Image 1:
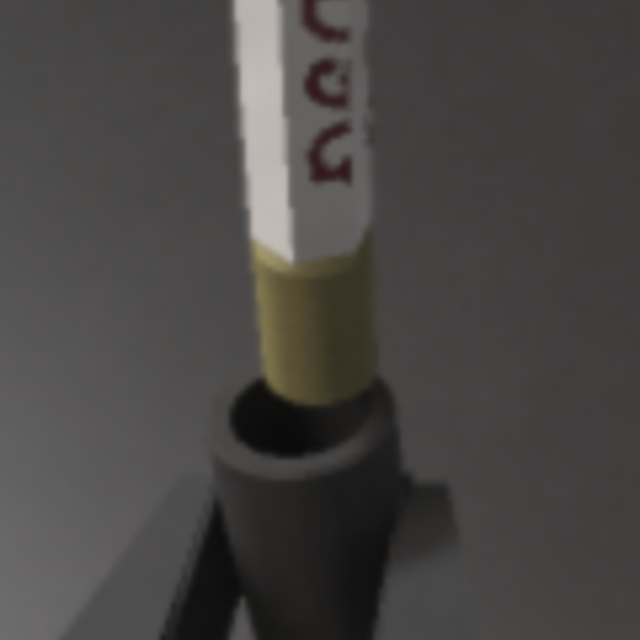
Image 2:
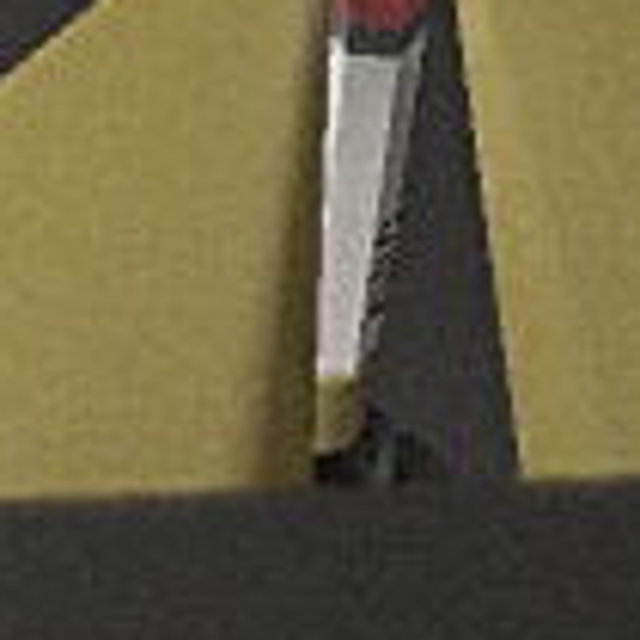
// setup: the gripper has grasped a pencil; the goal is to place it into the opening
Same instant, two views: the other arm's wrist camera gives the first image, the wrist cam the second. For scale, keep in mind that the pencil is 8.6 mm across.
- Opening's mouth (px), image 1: [299, 410]
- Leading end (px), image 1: [322, 376]
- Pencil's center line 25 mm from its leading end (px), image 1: [305, 84]
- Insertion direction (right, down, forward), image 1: [-0.03, 0.81, 0.58]
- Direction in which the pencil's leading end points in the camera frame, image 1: [-0.11, 0.78, 0.62]
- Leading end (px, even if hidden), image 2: [322, 416]
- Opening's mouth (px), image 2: [323, 450]
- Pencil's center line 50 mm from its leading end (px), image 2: [365, 84]
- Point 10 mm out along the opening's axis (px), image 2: [321, 393]
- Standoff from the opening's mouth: 1 mm
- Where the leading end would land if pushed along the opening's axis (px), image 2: [322, 424]
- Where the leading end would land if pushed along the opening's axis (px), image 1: [324, 390]
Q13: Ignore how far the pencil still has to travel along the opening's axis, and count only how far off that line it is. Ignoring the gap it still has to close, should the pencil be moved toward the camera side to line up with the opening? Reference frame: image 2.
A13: Yes
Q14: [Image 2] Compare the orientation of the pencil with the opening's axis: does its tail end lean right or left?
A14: Right
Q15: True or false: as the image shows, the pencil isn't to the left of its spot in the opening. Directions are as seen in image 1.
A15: True
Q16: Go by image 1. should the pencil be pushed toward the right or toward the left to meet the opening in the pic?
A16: toward the left
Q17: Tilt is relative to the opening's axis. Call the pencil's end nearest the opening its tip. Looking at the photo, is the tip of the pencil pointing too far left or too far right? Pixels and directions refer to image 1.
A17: It's pointing too far left.
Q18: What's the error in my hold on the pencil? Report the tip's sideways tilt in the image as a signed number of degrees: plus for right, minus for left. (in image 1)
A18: -3°
